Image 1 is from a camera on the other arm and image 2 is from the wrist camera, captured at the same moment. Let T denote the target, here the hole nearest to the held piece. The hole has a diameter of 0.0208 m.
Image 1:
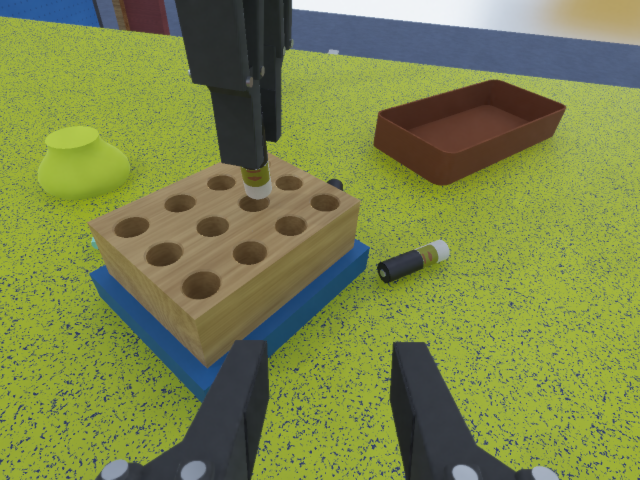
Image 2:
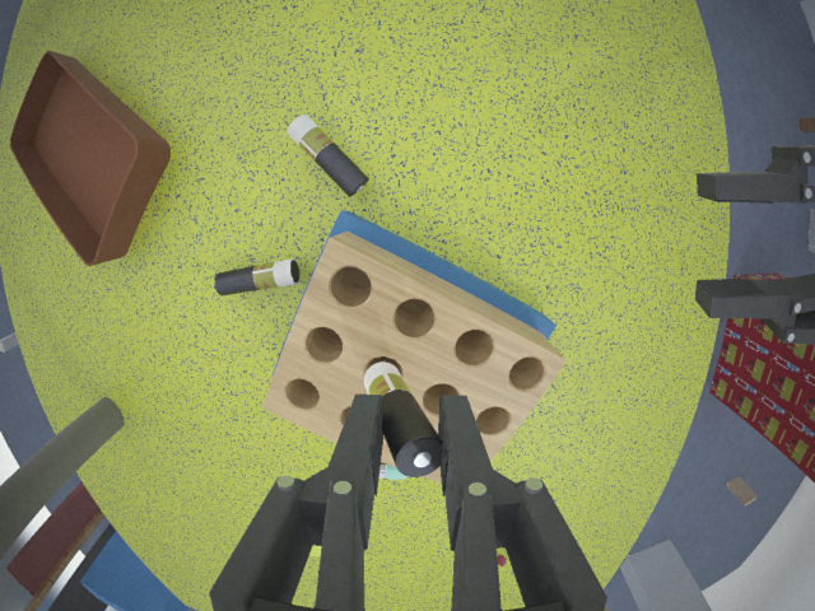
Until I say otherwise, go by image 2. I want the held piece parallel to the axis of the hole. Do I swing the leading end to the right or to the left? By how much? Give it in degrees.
16 degrees right

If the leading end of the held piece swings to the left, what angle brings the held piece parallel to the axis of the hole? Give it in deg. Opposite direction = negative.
-16

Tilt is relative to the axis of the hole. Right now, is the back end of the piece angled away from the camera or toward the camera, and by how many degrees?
Toward the camera, 5 degrees

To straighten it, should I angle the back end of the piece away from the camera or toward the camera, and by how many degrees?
Away from the camera, 5 degrees

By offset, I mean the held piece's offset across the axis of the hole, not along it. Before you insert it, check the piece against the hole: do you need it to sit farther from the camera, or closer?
Farther

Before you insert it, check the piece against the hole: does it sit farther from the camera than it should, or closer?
Closer

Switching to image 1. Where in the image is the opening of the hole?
(253, 202)

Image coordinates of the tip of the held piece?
(258, 189)

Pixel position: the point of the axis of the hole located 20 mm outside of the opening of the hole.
(252, 178)

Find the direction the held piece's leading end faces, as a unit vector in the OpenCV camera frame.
[-0.04, 0.53, 0.85]

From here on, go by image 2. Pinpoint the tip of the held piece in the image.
(381, 378)

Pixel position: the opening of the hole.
(383, 374)

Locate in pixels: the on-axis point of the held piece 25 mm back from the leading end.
(393, 402)

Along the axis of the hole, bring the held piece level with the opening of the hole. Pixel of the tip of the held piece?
(383, 367)

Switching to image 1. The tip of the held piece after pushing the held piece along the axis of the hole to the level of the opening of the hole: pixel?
(259, 203)

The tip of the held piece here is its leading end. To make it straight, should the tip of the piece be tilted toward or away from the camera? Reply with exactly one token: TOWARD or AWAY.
TOWARD

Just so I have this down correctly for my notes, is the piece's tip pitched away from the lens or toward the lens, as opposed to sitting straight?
Away
